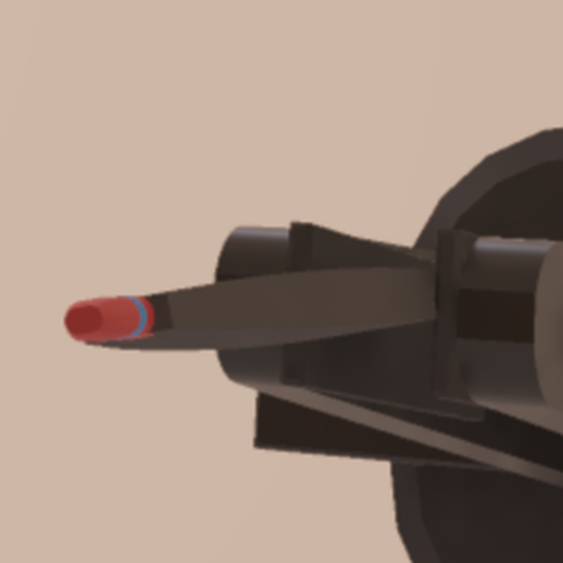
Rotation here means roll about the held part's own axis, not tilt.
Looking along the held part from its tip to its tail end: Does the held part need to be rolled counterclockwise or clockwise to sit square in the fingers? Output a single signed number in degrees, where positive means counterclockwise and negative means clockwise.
-13
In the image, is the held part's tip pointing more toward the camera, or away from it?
Toward
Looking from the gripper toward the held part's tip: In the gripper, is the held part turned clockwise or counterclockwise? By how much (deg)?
Clockwise, 13 degrees
